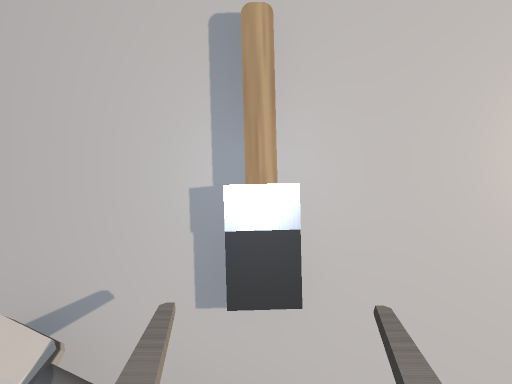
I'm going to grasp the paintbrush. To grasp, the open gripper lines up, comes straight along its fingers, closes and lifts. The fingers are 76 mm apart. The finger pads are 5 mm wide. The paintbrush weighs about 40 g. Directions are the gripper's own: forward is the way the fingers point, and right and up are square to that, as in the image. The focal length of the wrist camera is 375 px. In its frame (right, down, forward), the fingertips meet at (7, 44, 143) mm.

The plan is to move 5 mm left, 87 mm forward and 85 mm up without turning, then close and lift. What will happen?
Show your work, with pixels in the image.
Open fingertips: (181, 30) and (345, 34)
Their height above the table: 46 mm
Way in: clear.
Between the pads: nothing. They close 38 mm short of it.
Answer: The fingers miss it, and close on air.

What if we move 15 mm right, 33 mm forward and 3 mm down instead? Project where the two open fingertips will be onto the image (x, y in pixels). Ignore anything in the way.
(222, 255) and (386, 257)

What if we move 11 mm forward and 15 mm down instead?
(183, 311) and (360, 313)
